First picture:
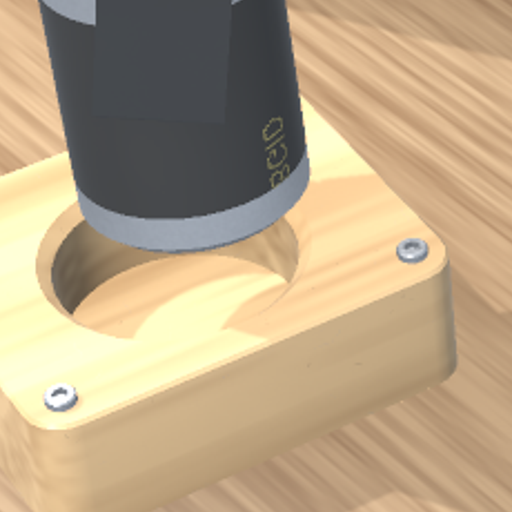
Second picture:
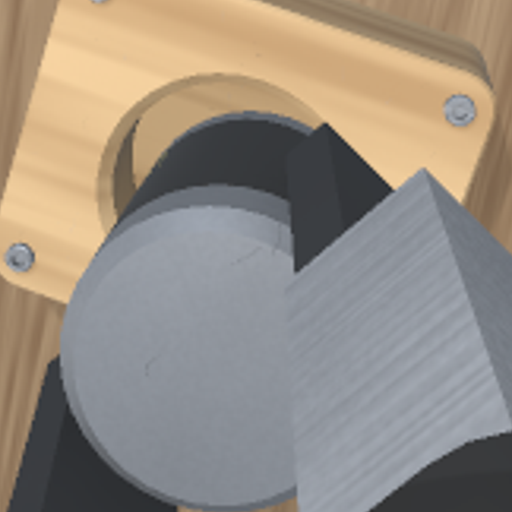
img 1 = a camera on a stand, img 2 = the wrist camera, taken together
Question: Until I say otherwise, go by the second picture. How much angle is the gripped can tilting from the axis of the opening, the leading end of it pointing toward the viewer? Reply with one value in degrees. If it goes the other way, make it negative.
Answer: -5
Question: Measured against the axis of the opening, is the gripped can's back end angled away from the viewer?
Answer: No
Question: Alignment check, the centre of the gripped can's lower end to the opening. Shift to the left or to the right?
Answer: Left
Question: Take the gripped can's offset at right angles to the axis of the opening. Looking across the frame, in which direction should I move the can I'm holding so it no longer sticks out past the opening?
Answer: To the left.
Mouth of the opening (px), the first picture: (174, 251)
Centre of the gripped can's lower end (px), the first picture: (196, 194)
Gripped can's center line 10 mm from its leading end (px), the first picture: (186, 137)
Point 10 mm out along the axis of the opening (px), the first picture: (166, 197)
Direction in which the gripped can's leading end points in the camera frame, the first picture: [0.05, 0.83, 0.56]
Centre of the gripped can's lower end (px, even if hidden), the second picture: (254, 221)
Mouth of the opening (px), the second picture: (224, 200)
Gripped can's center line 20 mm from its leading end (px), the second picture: (240, 271)
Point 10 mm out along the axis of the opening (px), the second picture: (213, 226)
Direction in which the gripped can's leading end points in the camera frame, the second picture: [0.11, -0.09, 0.99]
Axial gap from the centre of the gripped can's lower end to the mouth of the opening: 7.0 mm
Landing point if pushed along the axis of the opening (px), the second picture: (260, 202)
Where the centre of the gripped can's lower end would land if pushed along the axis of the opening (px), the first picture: (201, 232)
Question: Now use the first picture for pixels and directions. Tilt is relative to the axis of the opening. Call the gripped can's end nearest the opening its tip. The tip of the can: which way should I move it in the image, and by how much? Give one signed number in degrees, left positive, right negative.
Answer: 2°
